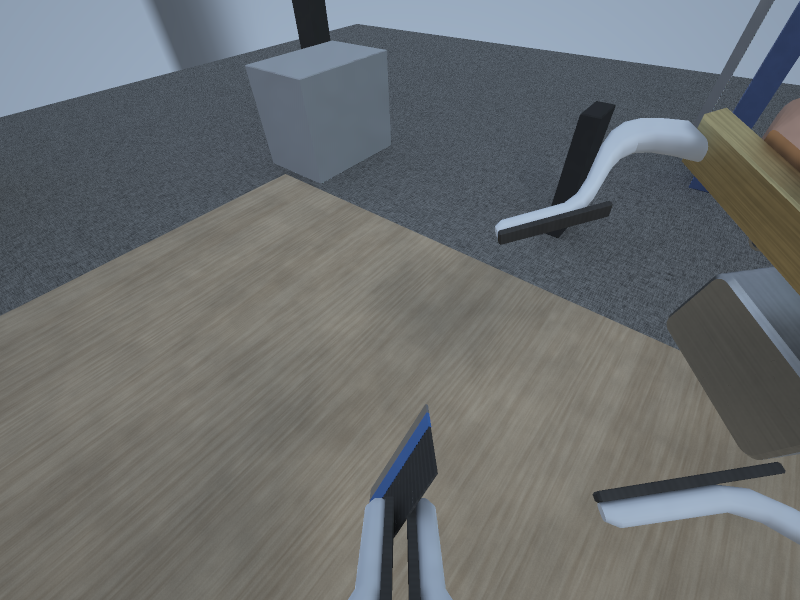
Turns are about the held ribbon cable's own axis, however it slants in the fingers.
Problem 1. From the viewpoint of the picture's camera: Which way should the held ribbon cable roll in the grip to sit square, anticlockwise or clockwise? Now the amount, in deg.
Anticlockwise, 29.8°
